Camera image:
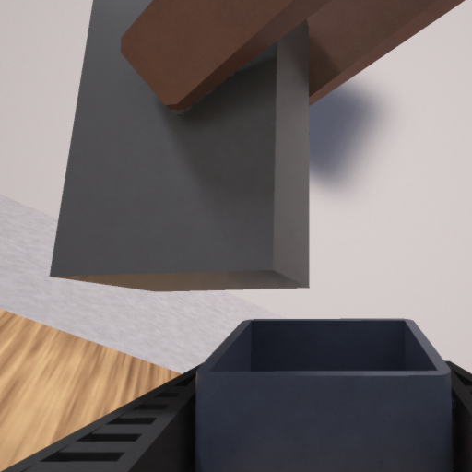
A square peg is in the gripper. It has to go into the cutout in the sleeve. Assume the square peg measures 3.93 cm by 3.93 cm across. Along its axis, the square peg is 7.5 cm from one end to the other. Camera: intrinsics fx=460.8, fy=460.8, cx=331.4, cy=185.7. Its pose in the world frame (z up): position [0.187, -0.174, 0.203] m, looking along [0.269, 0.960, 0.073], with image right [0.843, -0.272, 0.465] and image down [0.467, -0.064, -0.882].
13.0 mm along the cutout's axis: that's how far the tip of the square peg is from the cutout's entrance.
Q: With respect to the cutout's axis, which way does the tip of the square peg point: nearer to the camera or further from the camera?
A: Nearer

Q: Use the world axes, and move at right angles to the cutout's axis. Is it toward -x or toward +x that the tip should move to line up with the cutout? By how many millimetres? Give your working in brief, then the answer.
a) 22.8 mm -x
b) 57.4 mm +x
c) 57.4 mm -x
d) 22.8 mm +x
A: Move to the right ≈ 26.1 mm, along [0.87, -0.13, 0.47]
Move further from the camera ≈ 0.5 mm, along [0.18, 0.98, -0.06]
x: 26.1 × 0.87 + 0.5 × 0.18 = 22.8 mm
Answer: d

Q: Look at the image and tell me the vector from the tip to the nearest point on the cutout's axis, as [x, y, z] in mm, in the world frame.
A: [22.9, -3.0, 12.2]

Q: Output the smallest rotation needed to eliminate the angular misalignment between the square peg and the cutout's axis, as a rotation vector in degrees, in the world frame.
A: [11, -3, 6]

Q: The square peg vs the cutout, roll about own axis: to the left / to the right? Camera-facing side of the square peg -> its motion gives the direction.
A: Left

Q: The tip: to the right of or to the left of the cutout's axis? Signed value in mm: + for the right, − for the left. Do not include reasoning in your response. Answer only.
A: -26.1

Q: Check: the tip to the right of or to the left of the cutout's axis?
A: Left

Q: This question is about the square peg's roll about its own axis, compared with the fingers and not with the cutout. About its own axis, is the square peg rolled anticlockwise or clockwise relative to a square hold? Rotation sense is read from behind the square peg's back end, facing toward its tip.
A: Clockwise
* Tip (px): (202, 283)
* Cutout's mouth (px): (325, 340)
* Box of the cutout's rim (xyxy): [208, 320, 438, 371]
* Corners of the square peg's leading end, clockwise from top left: (49, 276), (272, 269), (309, 287), (156, 291)
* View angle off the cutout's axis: 76°
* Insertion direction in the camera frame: [0.01, 1.00, -0.07]
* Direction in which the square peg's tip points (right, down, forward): [0.02, 0.96, -0.29]
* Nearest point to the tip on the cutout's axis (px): (325, 279)
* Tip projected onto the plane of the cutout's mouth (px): (201, 347)
